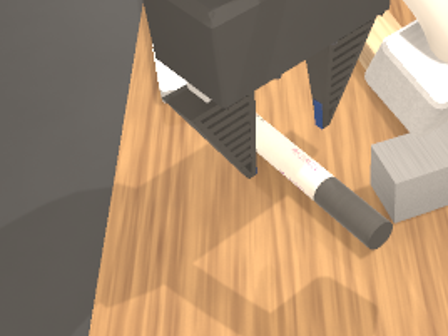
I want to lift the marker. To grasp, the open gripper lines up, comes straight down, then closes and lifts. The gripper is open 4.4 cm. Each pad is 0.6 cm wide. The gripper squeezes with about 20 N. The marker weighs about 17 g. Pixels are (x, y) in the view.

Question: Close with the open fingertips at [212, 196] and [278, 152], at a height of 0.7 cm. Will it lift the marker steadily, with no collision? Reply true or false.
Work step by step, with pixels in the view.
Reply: Way in: a finger hits the marker at [274, 137].
Answer: false
